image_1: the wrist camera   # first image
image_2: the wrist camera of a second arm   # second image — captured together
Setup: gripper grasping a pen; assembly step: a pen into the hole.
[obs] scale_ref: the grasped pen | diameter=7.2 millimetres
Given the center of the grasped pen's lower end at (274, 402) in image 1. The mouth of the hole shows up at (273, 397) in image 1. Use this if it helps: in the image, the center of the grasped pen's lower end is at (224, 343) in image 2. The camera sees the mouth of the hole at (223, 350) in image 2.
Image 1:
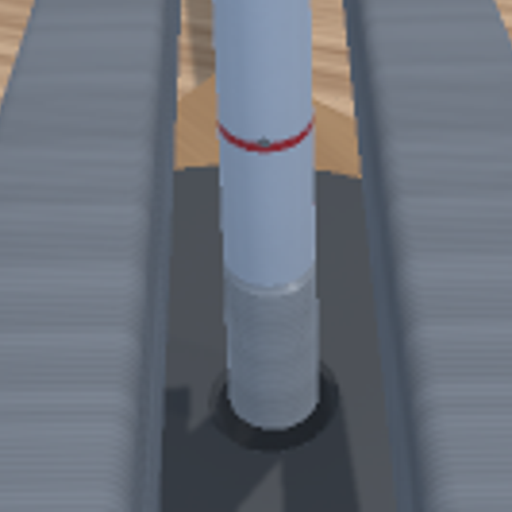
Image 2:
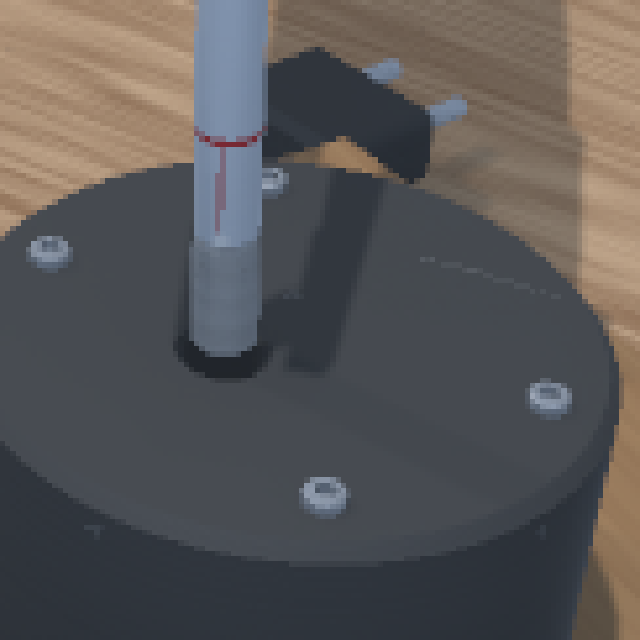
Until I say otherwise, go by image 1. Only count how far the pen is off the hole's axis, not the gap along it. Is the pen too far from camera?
No
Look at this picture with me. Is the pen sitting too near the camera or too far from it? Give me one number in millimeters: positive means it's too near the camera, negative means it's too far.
+0.9 mm
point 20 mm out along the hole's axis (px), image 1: (247, 192)
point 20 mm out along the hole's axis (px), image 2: (241, 195)
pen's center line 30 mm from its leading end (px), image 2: (229, 102)
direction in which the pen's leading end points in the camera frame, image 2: [-0.04, 0.87, 0.49]
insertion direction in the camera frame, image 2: [-0.12, 0.86, 0.50]
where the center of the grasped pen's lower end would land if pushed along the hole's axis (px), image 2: (224, 345)
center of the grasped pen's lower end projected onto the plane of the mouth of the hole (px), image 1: (274, 406)
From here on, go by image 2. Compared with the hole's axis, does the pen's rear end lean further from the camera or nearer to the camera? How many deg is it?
further, 1 deg
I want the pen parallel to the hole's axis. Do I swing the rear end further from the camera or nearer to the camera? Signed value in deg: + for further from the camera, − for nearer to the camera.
-1
